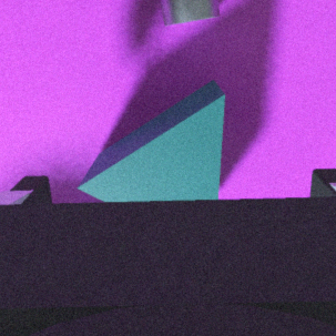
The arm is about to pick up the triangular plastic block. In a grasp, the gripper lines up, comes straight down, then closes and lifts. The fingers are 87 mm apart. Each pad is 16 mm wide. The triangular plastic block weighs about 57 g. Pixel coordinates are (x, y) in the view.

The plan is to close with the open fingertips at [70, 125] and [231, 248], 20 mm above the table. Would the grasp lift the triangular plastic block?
Yes.
